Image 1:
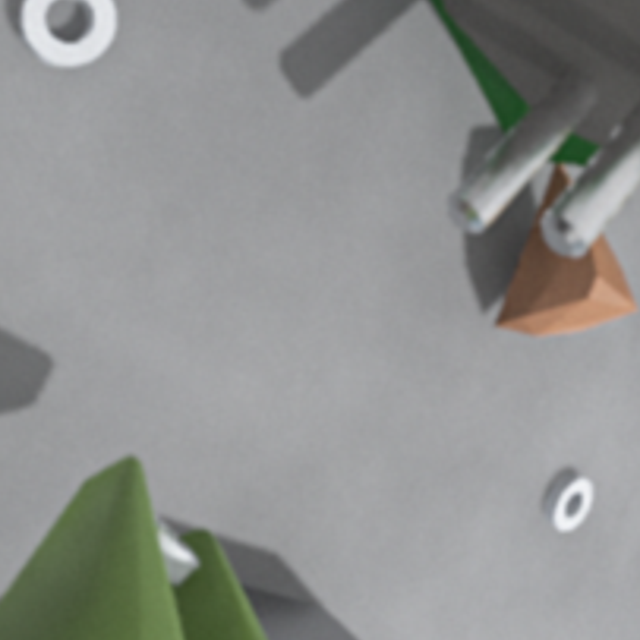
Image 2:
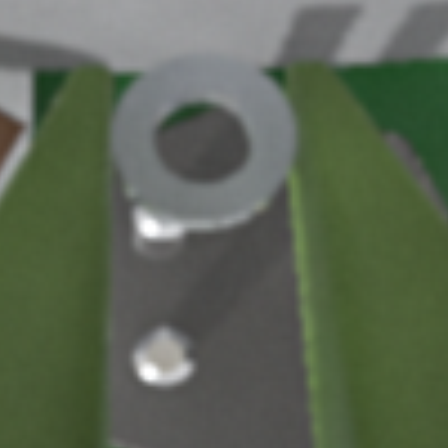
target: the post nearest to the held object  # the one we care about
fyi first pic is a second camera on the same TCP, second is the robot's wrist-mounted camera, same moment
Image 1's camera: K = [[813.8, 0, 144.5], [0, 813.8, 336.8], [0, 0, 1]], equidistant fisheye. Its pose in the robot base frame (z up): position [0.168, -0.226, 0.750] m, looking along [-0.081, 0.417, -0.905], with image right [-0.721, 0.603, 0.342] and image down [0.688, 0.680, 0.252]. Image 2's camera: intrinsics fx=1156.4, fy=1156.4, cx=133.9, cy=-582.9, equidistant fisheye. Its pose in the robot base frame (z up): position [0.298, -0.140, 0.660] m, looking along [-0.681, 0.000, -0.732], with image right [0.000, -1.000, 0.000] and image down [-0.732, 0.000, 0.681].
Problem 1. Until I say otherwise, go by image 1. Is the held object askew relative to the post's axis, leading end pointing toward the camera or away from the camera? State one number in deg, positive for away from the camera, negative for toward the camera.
0
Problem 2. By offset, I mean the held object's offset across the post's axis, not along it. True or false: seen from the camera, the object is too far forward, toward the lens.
True
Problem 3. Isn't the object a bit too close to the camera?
Yes
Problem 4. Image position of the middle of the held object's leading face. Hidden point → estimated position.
(162, 525)
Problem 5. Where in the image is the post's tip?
(459, 220)
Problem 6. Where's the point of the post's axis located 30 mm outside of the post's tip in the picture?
(356, 328)
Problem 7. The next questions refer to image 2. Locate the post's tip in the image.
(163, 210)
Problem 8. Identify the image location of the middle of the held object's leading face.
(201, 146)
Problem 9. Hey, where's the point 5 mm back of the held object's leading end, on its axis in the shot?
(204, 137)
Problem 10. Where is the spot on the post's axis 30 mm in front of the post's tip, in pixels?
(168, 183)
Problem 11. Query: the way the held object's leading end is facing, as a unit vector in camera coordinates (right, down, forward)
[0.00, 0.73, 0.68]
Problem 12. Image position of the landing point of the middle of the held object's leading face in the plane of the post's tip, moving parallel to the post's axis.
(176, 232)
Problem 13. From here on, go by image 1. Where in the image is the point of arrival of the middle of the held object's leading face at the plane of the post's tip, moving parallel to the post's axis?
(469, 215)
